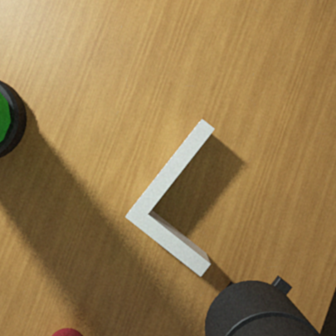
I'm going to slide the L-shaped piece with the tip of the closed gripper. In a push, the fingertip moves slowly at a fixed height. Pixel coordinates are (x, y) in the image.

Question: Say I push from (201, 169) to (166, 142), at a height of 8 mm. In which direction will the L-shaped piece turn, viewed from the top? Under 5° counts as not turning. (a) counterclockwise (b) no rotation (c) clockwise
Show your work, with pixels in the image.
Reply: In the image, it goes mostly left.
The center of mass is at (171, 198).
The push's line passes above the center of mass.
Pushing left, above the center of mass, turns it counterclockwise.
Answer: a
